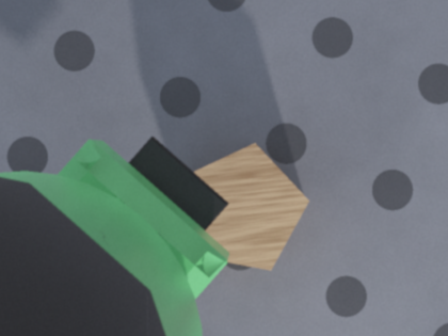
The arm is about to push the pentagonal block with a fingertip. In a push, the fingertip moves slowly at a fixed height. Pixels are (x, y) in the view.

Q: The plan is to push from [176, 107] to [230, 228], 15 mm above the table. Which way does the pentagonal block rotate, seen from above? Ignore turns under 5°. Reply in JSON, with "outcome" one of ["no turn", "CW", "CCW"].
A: {"outcome": "CCW"}
